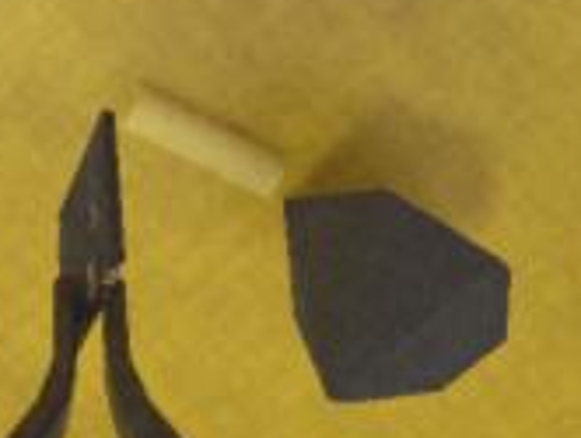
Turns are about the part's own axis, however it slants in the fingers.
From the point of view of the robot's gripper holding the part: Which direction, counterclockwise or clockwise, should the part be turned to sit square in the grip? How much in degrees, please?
Counterclockwise, 15 degrees

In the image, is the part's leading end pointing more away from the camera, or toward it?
Away

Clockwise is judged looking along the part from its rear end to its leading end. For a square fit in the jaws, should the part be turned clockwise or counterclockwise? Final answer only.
Counterclockwise

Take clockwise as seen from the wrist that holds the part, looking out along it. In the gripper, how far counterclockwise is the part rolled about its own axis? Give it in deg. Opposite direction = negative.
-15

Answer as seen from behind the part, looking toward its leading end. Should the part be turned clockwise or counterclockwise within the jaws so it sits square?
Counterclockwise
